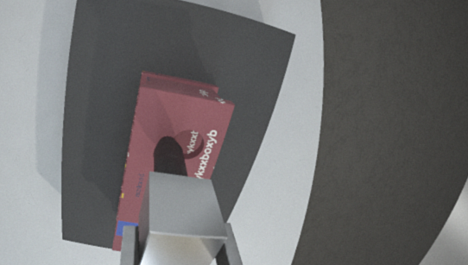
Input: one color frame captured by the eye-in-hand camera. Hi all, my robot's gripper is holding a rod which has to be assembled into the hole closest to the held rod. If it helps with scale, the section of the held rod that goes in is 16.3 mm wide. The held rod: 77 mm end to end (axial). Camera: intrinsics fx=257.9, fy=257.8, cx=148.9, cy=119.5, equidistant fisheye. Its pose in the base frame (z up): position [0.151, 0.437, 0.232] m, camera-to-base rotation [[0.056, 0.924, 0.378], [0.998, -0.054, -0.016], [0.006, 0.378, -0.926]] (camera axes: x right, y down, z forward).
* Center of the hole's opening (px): (187, 145)
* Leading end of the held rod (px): (167, 144)
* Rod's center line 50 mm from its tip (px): (174, 205)
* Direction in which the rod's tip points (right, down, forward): [0.00, -0.43, 0.90]
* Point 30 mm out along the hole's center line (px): (196, 173)
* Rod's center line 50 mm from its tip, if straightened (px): (175, 200)

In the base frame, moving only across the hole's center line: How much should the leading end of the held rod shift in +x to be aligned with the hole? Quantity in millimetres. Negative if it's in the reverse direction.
1.5

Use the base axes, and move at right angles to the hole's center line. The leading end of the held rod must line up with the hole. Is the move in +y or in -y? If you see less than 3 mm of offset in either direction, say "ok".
+y

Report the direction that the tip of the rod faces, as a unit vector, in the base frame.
[-0.06, 0.01, -1.00]

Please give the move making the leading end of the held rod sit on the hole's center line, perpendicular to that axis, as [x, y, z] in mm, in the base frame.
[1.5, 12.2, 0.0]

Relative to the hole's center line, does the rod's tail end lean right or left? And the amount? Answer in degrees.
Left, 1°

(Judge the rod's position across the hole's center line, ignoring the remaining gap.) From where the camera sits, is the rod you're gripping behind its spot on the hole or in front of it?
In front

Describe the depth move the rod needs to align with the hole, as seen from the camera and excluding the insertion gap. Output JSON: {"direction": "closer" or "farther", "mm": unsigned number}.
{"direction": "farther", "mm": 3.7}

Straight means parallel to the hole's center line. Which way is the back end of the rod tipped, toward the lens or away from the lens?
Away from the lens

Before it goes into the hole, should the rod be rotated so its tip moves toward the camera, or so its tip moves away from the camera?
It should be rotated so its tip moves away from the camera.
